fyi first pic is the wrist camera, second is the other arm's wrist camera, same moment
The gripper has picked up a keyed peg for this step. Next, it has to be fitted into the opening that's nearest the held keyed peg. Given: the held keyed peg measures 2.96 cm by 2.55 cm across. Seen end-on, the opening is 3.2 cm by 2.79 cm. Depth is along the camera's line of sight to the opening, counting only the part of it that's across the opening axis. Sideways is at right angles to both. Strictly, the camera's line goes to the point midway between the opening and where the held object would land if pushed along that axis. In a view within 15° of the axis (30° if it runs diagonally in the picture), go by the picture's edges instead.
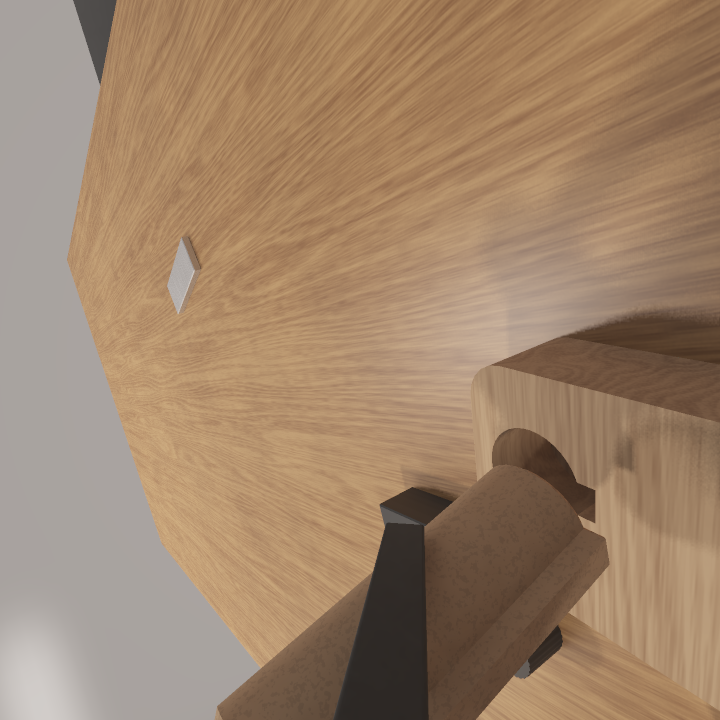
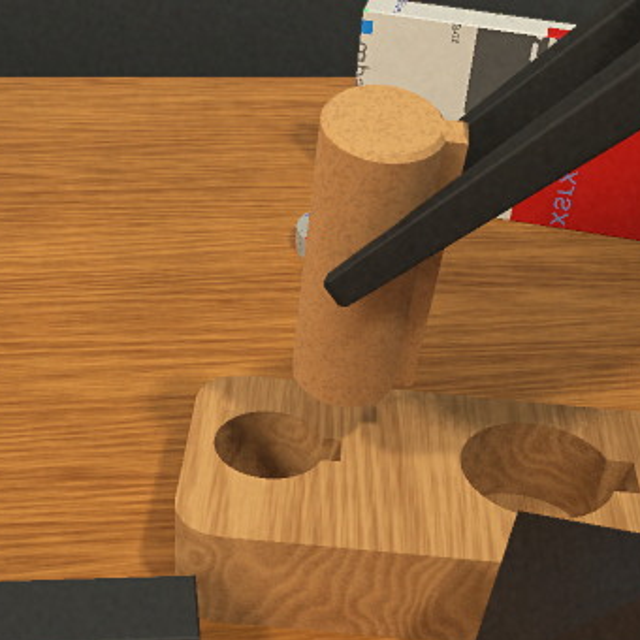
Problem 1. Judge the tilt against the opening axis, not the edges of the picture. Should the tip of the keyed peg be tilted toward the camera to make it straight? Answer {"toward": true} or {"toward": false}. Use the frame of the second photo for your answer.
{"toward": true}
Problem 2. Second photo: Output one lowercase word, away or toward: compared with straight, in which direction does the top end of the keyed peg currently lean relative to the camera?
toward
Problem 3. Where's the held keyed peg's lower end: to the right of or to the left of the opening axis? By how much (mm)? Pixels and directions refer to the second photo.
right, 16.6 mm
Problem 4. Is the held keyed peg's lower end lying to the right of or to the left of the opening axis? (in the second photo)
right
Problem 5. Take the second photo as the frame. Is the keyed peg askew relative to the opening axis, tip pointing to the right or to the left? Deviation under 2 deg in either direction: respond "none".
none
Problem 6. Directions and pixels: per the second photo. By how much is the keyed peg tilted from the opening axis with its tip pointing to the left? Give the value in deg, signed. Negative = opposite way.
+2
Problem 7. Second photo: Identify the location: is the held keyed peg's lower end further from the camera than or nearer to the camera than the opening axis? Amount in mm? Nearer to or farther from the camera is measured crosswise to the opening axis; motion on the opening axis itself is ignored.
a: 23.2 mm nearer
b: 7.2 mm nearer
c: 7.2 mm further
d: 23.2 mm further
c
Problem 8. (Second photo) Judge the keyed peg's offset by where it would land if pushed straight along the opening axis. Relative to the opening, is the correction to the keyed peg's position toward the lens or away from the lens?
Toward the lens
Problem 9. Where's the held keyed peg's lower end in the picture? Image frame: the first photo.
(536, 512)
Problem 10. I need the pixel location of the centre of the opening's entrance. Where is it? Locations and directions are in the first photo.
(532, 478)
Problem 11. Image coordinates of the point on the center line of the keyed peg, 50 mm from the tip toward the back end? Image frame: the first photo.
(358, 686)
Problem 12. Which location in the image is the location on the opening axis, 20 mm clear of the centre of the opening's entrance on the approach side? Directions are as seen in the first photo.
(477, 511)
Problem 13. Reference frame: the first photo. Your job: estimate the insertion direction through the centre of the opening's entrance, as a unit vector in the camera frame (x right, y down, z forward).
[0.82, -0.28, 0.50]
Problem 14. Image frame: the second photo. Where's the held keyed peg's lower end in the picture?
(343, 372)
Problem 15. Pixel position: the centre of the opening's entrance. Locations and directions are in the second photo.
(269, 443)
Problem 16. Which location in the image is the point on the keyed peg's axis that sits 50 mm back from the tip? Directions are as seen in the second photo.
(370, 205)
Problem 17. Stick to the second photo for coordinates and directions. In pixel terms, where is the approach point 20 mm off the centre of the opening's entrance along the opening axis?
(274, 377)
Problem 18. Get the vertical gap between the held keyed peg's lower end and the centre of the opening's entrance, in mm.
18.5 mm
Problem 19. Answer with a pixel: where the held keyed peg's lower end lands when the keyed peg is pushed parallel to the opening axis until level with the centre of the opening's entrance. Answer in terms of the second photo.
(336, 433)
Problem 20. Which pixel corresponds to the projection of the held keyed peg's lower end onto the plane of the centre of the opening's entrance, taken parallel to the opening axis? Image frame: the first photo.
(589, 478)
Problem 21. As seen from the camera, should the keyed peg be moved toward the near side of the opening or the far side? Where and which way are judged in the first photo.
far
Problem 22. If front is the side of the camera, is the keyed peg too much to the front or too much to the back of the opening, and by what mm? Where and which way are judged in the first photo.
Too much to the front, 16.8 mm.
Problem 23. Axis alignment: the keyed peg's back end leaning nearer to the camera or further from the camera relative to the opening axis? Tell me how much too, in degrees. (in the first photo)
further, 7 deg
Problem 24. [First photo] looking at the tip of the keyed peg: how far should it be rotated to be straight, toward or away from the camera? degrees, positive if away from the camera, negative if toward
+7°
